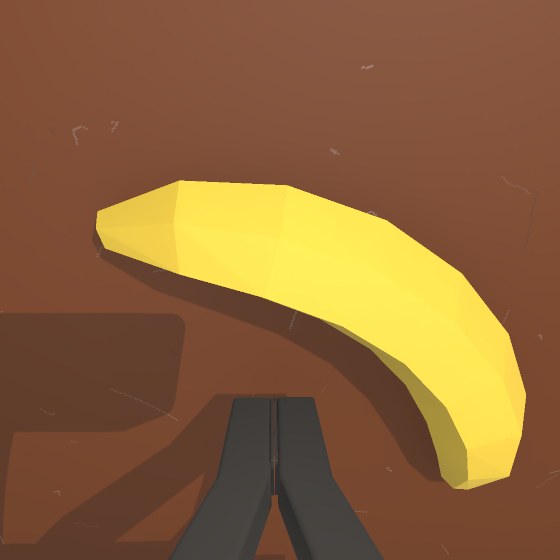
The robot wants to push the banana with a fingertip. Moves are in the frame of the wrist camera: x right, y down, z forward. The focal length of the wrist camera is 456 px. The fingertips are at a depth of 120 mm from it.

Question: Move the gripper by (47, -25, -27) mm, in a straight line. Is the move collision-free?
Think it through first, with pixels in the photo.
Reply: Path of the gripper's tip: (273, 414) to (500, 330)
Height above the table: 13 mm to 25 mm
After 25 mm, a finger hits the banana at (401, 366).
Answer: No

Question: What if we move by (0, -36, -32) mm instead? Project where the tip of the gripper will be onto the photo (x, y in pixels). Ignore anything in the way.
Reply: (271, 276)
